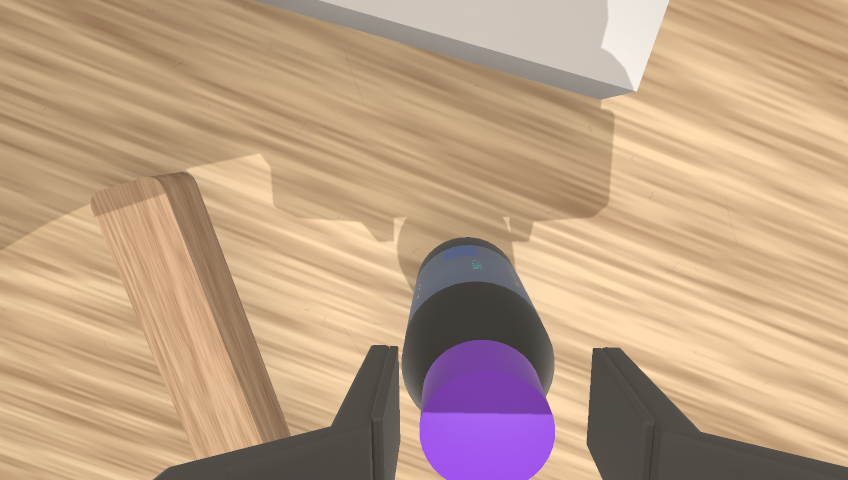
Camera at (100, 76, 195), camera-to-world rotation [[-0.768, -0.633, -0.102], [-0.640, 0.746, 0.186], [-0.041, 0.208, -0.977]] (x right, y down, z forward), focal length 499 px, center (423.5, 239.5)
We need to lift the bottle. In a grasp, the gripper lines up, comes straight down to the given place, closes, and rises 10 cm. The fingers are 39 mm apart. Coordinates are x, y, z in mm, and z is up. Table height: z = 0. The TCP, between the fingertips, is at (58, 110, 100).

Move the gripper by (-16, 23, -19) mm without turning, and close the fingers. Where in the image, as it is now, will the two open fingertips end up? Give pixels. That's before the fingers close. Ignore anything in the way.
(397, 454) and (550, 456)

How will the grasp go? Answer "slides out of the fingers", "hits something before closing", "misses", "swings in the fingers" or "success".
slides out of the fingers

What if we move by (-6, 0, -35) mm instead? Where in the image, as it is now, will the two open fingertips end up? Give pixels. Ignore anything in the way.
(427, 342) and (568, 343)

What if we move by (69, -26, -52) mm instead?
(286, 96) and (421, 94)
